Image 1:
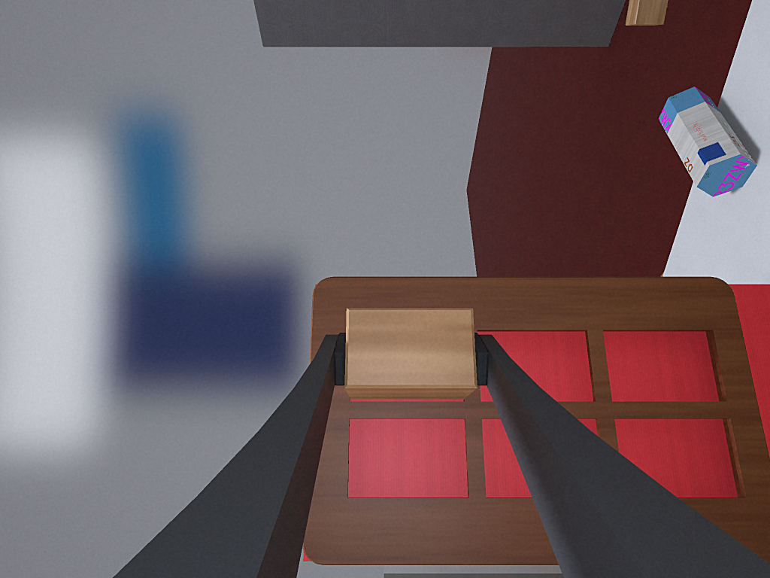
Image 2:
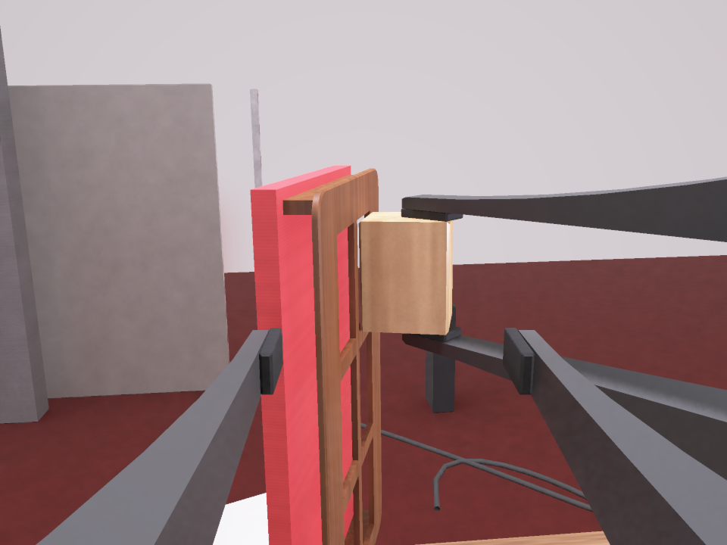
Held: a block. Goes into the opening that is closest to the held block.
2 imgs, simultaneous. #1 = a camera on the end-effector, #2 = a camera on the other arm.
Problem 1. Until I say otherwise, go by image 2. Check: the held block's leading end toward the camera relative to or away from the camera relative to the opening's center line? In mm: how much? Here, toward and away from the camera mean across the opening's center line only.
0 mm
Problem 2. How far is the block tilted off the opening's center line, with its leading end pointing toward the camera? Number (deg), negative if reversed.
0
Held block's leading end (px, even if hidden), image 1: (406, 364)
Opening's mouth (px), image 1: (406, 365)
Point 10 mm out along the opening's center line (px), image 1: (408, 358)
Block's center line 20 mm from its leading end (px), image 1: (409, 349)
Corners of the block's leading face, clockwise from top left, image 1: (354, 333), (457, 333), (460, 397), (353, 397)
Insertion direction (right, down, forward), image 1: [0.00, 0.31, 0.95]
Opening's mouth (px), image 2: (364, 269)
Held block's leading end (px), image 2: (365, 269)
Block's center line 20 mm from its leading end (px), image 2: (439, 271)
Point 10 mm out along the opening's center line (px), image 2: (401, 270)
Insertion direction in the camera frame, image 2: [-0.98, -0.02, 0.18]
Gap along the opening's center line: 0 mm
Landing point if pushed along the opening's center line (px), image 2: (364, 269)
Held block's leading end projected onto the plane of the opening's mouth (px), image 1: (406, 364)
